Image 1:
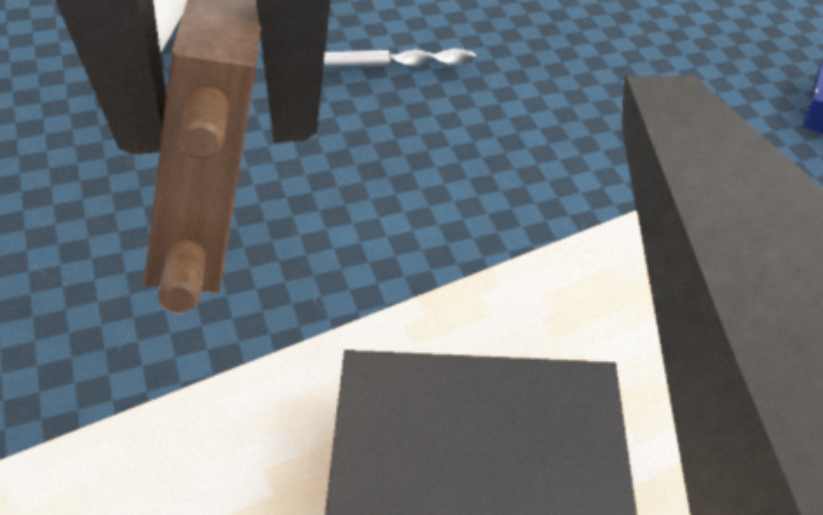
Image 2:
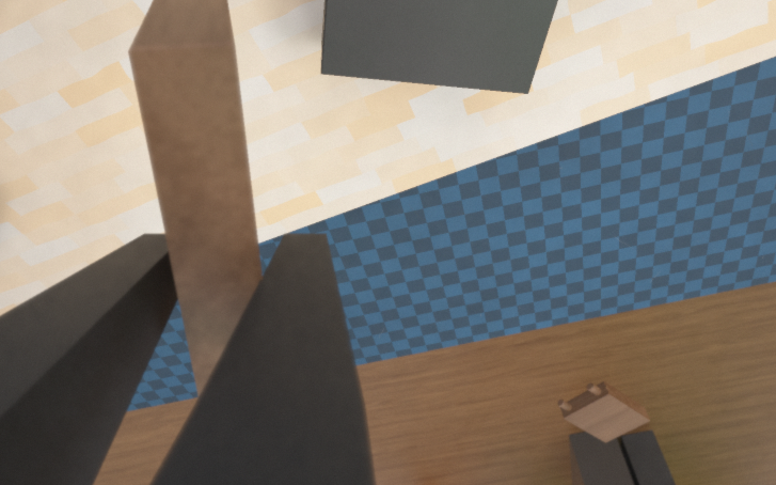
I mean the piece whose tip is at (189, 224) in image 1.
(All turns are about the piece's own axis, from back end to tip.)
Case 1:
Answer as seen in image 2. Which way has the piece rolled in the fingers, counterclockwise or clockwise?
counterclockwise
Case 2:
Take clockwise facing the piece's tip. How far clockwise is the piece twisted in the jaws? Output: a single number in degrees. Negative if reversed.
+14
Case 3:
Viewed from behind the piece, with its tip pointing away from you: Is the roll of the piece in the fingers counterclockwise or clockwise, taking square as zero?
counterclockwise
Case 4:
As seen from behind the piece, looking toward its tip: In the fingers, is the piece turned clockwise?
no
